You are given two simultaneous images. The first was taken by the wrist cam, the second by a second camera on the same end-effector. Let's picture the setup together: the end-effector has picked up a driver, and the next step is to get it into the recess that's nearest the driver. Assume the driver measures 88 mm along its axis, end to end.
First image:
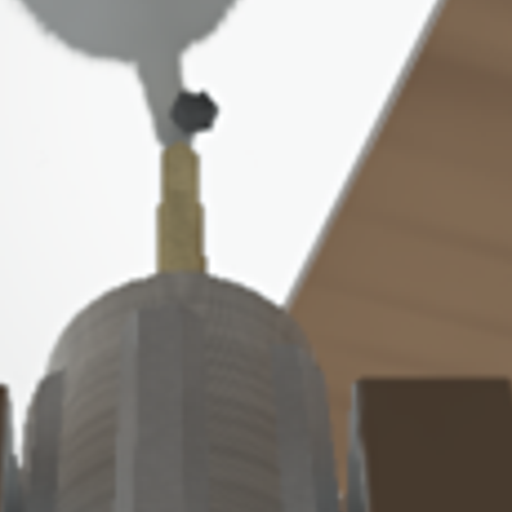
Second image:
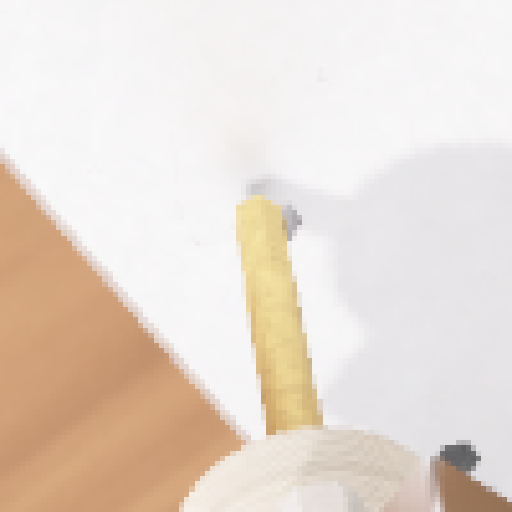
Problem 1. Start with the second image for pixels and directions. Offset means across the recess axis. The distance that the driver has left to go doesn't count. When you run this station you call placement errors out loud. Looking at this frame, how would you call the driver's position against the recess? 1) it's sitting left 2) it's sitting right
1

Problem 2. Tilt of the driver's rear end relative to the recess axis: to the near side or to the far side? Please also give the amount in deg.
0.0°

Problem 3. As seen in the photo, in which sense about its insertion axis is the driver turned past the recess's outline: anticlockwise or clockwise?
anticlockwise

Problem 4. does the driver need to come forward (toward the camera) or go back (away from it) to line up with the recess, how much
back, 3.3 mm

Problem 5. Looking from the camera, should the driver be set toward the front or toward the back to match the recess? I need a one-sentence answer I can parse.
It should be set toward the back.
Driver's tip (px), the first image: (179, 162)
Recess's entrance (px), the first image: (195, 112)
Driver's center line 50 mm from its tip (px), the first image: (183, 467)
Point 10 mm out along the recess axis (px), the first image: (197, 160)
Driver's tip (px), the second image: (256, 214)
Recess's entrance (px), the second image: (275, 222)
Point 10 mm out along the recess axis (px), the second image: (288, 292)
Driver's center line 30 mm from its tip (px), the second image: (298, 446)
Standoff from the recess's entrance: 3.2 mm
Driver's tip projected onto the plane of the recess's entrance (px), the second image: (252, 192)
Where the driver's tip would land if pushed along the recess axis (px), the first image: (179, 147)
